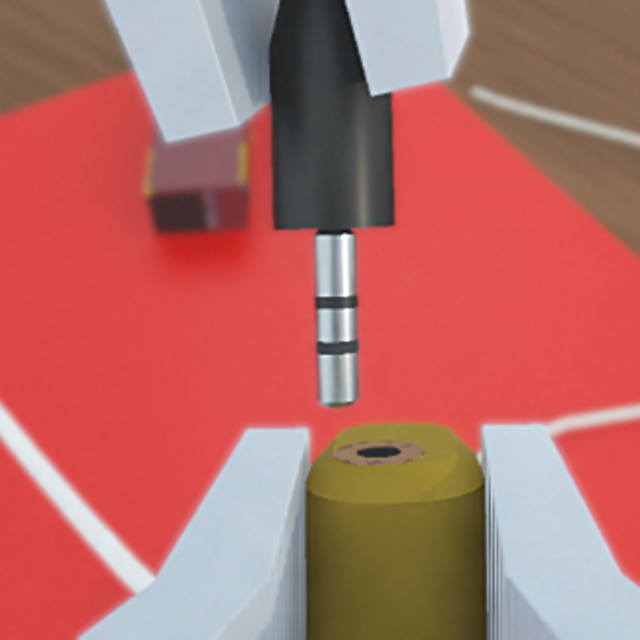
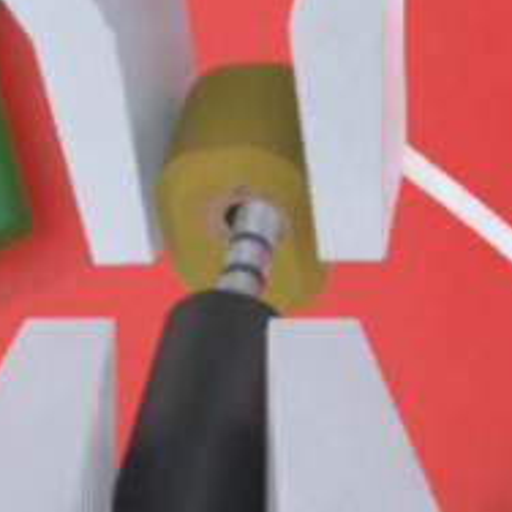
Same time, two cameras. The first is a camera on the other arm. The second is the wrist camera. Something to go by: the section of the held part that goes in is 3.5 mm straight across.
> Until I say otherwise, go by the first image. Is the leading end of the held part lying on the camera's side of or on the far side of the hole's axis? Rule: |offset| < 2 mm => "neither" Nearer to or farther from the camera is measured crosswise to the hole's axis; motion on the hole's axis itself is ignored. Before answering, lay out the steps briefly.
The first image: tip at (338, 404), hole at (378, 452)
The second image: tip at (258, 214), hole at (244, 219)
Let g be the gap along the axis, d the offset away from the first image's camera, and s the offset to the right in the first image
s ≈ -3.2 mm
In the first image it looks 3.7 mm out along the axis: 0.97 g + 0.25 d + 0.01 s = 3.7
In the second image it looks -0.7 mm out along the axis: 0.67 g + 0.67 d + 0.32 s = -0.7
Solving: g = 5.0 mm, d = -4.5 mm
Final answer: Camera's side
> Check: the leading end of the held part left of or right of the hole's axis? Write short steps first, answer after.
Tip at (338, 404), hole at (378, 452)
Gap along the axis ≈ 5.0 mm
Pushed straight in, it lands at (339, 469)
Its miss has a component of 39.6 px left
Scale that way ≈ 12.25 px/mm
Offset = 39.6 / 12.25 = 3.2 mm
Final answer: Left
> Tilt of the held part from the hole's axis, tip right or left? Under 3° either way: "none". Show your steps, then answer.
Tip at (338, 404)
30 mm back along its center line: (330, 30)
If it were straight, that would be at (334, 31)
The difference has a component of 3.7 px left
At about 12.36 px/mm, that's 3.7 / 12.36 = 0.3 mm
Its rear end leans asin(0.3 / 30) = 1° that way, so its tip points right
Final answer: none
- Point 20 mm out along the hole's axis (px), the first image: (375, 215)
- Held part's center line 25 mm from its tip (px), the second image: (199, 466)
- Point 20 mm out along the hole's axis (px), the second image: (198, 399)
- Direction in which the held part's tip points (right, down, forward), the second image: [0.16, -0.46, 0.87]
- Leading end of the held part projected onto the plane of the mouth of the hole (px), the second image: (267, 175)
